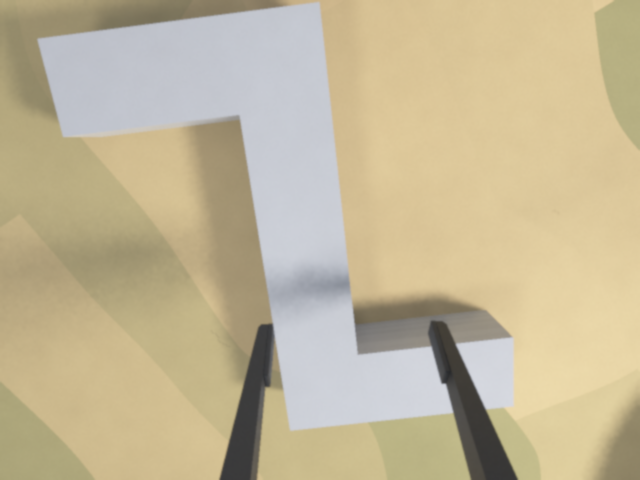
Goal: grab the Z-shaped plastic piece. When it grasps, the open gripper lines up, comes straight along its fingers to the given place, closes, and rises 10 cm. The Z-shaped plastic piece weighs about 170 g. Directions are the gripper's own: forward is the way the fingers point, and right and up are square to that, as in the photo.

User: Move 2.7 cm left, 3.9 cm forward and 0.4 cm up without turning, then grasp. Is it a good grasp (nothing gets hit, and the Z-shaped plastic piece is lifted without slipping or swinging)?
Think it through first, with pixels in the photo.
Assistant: Open fingertips: (209, 240) and (337, 238)
Their height above the table: 1.3 cm
Way in: a finger hits the Z-shaped plastic piece at (342, 271).
Answer: No

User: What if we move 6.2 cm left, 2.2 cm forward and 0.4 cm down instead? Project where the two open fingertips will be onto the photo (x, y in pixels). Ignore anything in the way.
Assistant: (105, 289) and (240, 287)

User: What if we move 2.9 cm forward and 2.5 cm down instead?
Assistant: (284, 312) and (403, 310)

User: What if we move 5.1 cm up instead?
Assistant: (256, 186) and (463, 183)

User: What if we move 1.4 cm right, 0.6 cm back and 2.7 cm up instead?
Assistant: (318, 278) and (503, 275)

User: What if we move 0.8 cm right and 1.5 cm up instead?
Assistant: (296, 294) and (464, 291)

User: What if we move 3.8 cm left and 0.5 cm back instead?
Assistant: (146, 345) and (307, 343)

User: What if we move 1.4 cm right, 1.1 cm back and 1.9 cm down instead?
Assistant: (321, 393) and (471, 390)
